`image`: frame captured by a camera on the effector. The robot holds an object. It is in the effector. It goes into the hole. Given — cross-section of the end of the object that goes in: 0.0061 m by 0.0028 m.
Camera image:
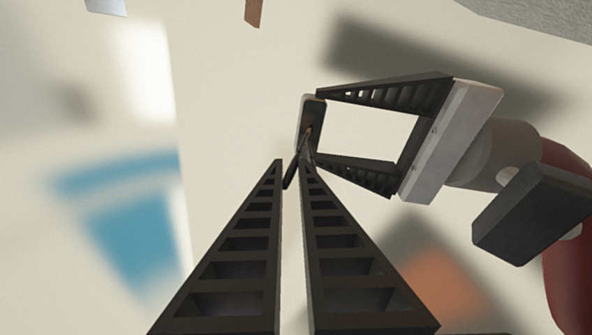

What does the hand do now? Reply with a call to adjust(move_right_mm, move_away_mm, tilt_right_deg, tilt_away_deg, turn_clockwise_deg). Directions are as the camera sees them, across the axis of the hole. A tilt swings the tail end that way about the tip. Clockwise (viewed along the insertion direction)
adjust(2.3, 1.0, 17, 0, -1)
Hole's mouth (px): x=311, y=127
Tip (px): x=308, y=130
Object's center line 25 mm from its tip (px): x=301, y=147
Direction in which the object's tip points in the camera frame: [0.26, -0.59, 0.77]
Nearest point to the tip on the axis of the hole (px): x=312, y=131
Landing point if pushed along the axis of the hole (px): x=308, y=127
